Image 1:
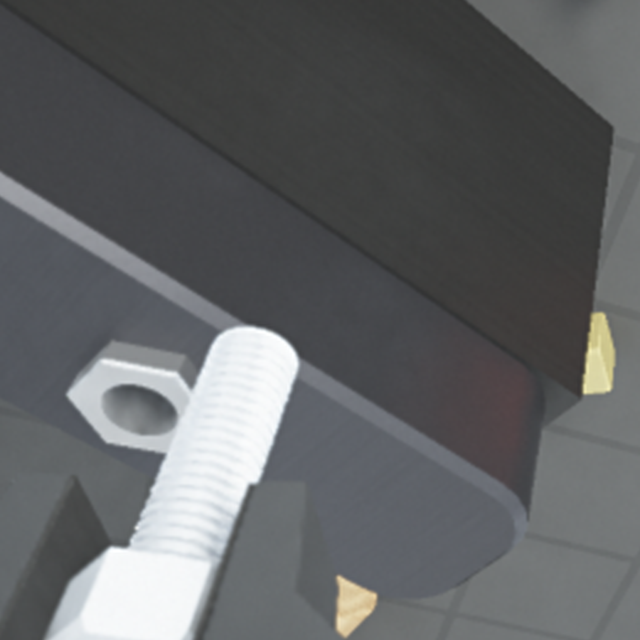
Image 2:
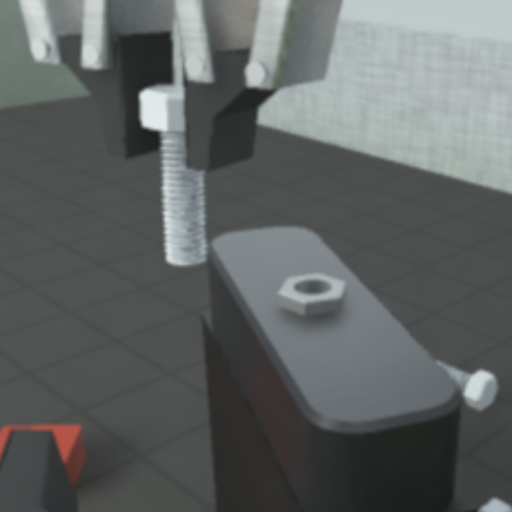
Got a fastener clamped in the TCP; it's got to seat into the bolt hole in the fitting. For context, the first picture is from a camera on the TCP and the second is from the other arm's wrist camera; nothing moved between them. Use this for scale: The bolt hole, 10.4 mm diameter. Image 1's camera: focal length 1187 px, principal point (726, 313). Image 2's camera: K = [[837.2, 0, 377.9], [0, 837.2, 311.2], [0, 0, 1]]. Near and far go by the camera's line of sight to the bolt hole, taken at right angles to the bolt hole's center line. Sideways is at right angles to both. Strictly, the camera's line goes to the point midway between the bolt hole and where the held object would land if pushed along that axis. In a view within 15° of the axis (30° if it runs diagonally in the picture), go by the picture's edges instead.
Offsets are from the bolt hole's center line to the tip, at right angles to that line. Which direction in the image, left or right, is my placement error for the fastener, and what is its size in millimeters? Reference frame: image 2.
Left, 32.4 mm
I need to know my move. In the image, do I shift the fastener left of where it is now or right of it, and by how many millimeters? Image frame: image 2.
Right of it, 32.4 mm
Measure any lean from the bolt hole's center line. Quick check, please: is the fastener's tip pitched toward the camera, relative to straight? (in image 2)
Yes
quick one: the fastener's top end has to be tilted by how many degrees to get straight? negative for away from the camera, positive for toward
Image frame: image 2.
+3°
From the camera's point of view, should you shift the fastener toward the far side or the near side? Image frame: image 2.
The far side
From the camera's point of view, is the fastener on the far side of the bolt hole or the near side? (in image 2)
The near side
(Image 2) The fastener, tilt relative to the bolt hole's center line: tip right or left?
left
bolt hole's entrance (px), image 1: (139, 410)
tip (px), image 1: (256, 354)
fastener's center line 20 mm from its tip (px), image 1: (205, 488)
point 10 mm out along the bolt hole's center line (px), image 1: (112, 464)
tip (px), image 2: (186, 259)
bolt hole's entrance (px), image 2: (312, 286)
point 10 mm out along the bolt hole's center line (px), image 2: (312, 252)
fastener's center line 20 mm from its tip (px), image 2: (183, 181)
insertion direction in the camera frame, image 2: [-0.02, 0.90, 0.44]
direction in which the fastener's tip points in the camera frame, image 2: [-0.05, 0.92, 0.38]
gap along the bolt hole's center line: 11.8 mm
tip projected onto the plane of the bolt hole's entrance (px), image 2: (189, 301)
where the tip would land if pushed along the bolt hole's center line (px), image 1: (283, 292)
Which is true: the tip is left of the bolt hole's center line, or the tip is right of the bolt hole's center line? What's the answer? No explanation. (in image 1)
right
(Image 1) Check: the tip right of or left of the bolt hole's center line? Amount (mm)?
9.8 mm right
